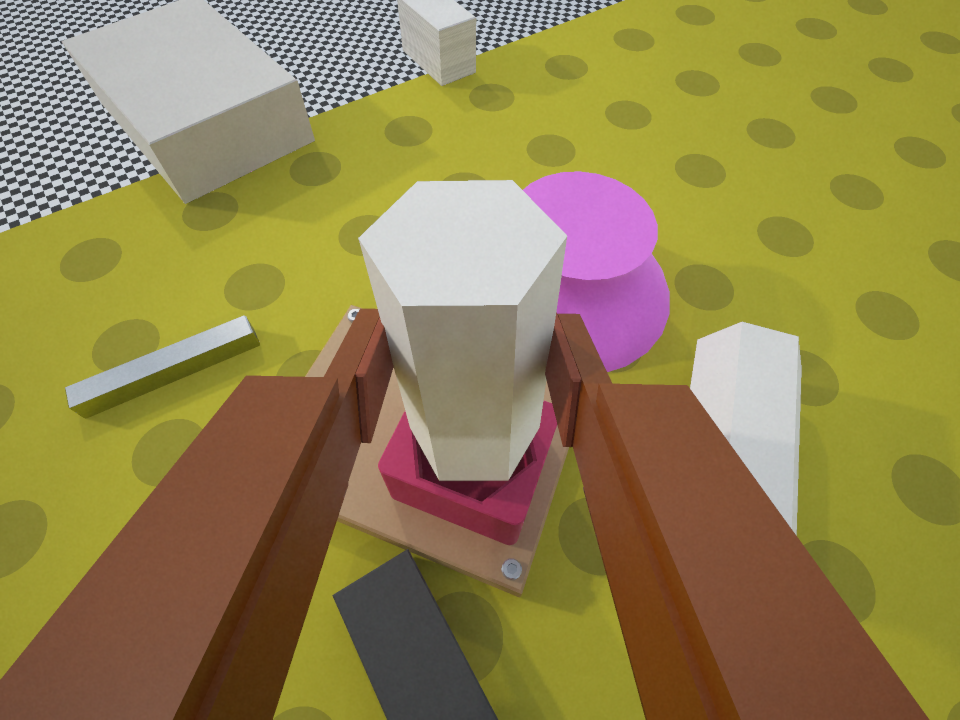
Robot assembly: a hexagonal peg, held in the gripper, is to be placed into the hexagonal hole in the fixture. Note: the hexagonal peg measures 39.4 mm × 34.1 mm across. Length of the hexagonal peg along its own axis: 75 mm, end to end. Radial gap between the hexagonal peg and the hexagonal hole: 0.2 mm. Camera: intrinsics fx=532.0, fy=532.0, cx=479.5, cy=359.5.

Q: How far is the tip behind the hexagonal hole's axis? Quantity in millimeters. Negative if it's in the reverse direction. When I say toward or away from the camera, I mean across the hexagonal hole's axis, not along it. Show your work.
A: Tip at (474, 427), hexagonal hole at (472, 437)
Gap along the axis ≈ 3.8 mm
Pushed straight in, it lands at (474, 432)
Its miss has a component of 4.8 px away from the viewer
Scale that way ≈ 3.01 px/mm
Offset = 4.8 / 3.01 = 1.6 mm
Final answer: 1.6

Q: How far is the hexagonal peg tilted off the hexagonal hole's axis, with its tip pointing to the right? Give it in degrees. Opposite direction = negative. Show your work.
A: Tip at (474, 427)
50 mm back along its center line: (467, 322)
If it were straight, that would be at (475, 337)
The difference has a component of 8.1 px to the left
At about 4.44 px/mm, that's 8.1 / 4.44 = 1.8 mm
Its tail end leans asin(1.8 / 50) = 2° that way, so its tip points to the right
Final answer: 2

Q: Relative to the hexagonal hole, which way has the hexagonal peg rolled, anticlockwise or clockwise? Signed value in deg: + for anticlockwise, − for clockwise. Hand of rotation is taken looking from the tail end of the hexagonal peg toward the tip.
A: 21

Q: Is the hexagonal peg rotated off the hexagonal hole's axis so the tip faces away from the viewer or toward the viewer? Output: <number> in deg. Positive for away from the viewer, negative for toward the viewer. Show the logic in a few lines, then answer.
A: If it were straight, the hexagonal peg would be seen about 23° from end-on
It's seen about 28° from end-on
Its tail end leans 28 - 23 = 5° away from the viewer, so its tip points toward the viewer
Final answer: -5

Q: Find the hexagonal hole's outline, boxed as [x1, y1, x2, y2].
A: [413, 383, 531, 497]

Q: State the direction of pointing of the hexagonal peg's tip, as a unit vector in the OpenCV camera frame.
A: [0.02, 0.58, 0.82]
